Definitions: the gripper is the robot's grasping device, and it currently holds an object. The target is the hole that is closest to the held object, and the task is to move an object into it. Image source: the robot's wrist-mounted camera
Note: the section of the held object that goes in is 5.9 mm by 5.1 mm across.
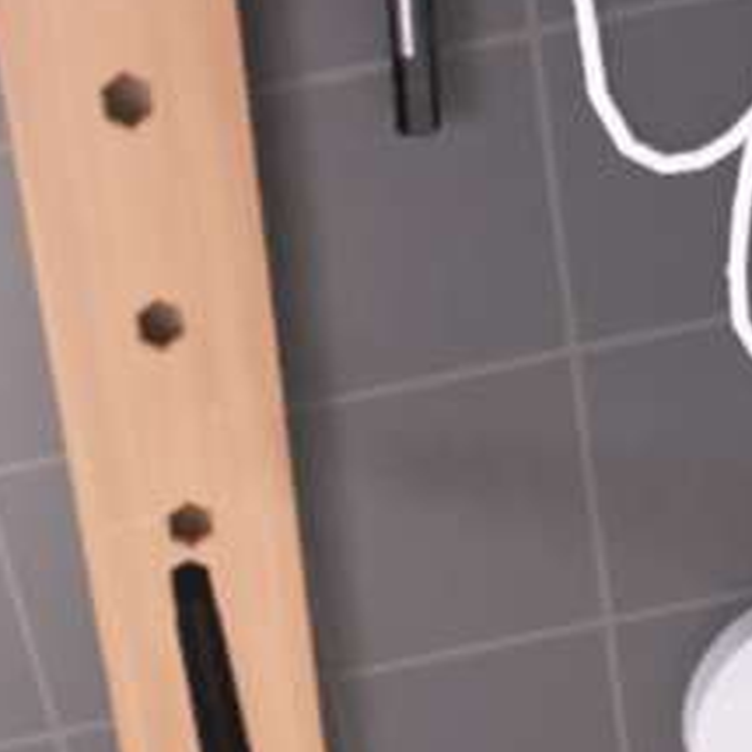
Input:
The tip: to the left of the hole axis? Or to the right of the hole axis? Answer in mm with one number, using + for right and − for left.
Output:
-0.5
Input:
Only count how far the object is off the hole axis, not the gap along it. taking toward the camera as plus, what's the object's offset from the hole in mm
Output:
+4.8 mm
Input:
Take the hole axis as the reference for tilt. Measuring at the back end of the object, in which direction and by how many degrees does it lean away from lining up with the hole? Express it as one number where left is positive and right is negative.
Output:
-5.6°
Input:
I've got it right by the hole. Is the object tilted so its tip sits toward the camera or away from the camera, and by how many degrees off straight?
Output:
Tip toward the camera, 9.3°
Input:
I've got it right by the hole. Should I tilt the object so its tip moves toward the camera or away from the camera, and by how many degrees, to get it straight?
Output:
Tip away from the camera, 9.3°
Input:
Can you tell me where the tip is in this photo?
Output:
(189, 576)
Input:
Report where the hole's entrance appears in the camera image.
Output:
(191, 526)
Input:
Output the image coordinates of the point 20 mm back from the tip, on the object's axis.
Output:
(208, 668)
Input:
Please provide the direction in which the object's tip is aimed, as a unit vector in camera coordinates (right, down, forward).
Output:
[-0.16, -0.62, 0.77]
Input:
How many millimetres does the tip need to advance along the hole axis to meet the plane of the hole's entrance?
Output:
28.7 mm
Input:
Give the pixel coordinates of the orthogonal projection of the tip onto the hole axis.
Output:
(194, 611)
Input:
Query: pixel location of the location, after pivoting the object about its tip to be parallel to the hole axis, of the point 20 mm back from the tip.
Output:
(190, 645)
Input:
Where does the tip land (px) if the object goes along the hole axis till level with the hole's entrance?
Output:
(186, 493)
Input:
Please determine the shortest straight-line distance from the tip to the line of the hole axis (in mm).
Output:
4.8
